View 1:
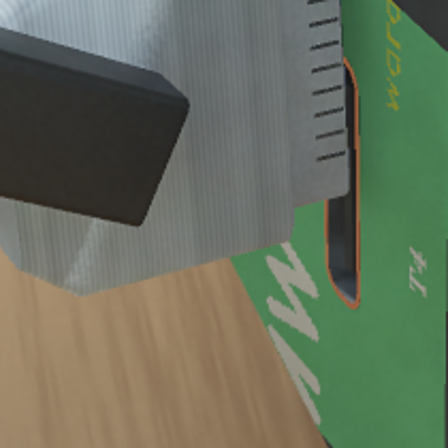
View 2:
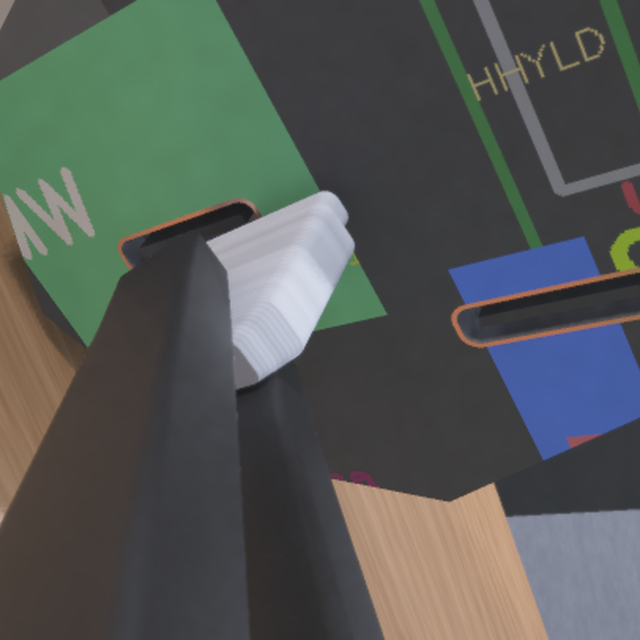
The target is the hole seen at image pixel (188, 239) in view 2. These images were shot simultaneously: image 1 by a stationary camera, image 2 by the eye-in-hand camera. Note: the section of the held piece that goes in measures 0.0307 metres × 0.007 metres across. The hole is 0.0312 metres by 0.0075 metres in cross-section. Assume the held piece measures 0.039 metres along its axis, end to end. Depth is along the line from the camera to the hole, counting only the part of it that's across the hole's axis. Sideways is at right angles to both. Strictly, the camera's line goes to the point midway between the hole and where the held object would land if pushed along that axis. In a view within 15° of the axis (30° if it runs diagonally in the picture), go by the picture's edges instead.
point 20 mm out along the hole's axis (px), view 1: (180, 222)
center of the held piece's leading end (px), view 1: (331, 62)
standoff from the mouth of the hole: 2.5 mm
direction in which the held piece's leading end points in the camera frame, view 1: [0.87, -0.28, 0.39]
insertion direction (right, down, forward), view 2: [0.43, -0.64, 0.63]
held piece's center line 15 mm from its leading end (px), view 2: (235, 286)
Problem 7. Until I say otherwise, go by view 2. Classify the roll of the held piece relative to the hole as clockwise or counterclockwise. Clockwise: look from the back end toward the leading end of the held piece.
counterclockwise
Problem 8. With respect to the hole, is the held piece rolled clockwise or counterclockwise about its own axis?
counterclockwise
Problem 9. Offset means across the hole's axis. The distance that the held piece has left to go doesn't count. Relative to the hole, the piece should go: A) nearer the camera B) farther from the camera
B
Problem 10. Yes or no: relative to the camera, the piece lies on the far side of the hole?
No
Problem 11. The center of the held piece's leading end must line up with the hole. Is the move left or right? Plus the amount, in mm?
left, 11.3 mm
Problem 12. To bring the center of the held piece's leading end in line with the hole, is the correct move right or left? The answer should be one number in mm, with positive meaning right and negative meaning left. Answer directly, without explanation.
-11.3
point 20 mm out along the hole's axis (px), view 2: (141, 304)
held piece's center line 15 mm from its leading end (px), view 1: (205, 93)
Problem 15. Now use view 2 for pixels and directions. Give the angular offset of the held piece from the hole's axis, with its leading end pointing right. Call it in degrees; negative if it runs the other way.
0
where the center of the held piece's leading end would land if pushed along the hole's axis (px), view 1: (351, 57)
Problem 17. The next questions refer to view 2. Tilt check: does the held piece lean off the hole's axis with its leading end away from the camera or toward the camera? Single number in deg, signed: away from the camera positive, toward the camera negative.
0
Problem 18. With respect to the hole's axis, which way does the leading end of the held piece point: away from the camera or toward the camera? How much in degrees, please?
0°
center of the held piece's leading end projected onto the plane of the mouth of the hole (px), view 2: (272, 227)
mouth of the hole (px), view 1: (341, 180)
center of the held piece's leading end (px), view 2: (267, 235)
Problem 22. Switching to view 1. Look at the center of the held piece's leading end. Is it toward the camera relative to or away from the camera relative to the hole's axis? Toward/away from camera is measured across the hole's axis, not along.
toward
